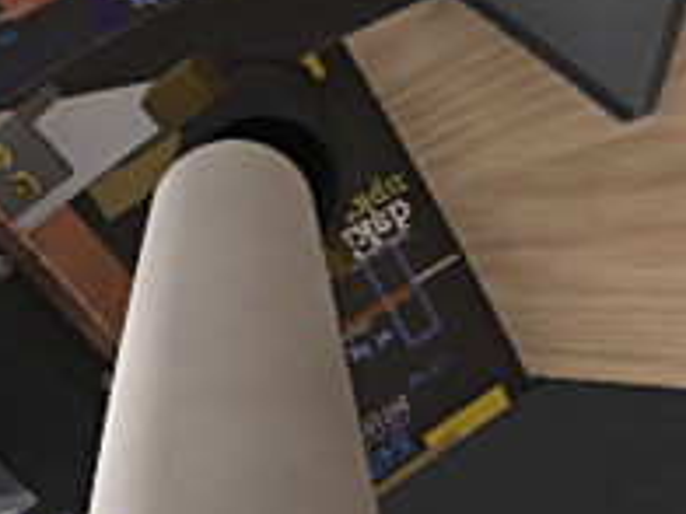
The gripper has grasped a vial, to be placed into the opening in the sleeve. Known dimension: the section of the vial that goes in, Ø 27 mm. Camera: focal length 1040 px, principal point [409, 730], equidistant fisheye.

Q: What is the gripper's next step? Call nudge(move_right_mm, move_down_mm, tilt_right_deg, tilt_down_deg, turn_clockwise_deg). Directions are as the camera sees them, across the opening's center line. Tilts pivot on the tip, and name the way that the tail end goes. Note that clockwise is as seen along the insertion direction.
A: nudge(5.2, -1.3, 0, -3, 0)
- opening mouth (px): [261, 189]
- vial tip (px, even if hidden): [232, 213]
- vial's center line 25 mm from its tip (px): [231, 265]
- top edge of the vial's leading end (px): [227, 146]
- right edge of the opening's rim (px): [339, 184]
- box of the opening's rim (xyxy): [183, 115, 339, 261]
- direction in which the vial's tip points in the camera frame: [-0.14, -0.73, 0.67]
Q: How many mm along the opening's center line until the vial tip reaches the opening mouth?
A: Unclear when looking along the axis: probably 0 to 20 mm. A look from the side would settle it.
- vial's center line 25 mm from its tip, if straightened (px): [232, 257]
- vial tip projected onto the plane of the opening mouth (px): [232, 199]
